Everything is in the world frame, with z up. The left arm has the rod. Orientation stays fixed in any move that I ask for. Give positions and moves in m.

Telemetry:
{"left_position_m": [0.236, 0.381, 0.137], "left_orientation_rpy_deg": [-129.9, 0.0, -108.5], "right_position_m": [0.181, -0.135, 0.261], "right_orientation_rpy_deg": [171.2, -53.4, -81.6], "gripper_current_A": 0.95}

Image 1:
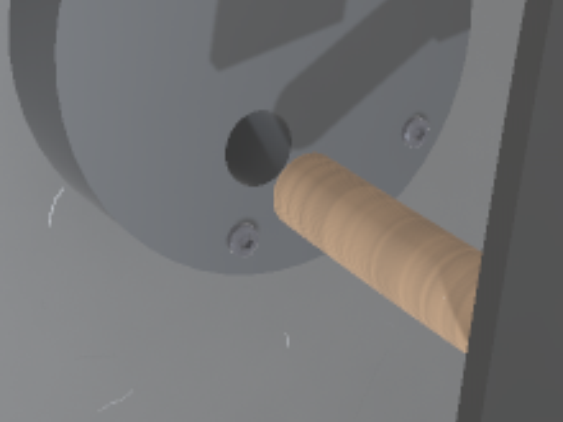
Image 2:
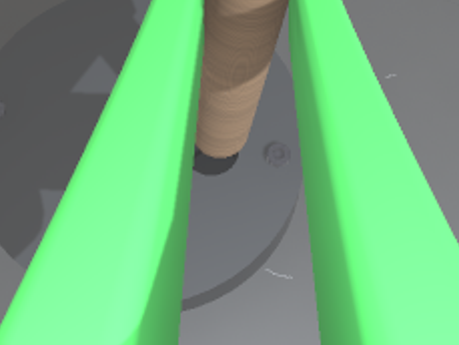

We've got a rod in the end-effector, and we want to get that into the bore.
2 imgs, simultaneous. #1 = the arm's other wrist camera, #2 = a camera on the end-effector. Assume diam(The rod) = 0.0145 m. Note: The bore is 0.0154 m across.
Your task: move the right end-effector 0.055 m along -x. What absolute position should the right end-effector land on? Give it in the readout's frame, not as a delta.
[0.126, -0.135, 0.261]
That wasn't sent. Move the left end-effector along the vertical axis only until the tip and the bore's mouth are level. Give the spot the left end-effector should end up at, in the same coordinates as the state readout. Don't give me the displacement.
[0.236, 0.381, 0.119]
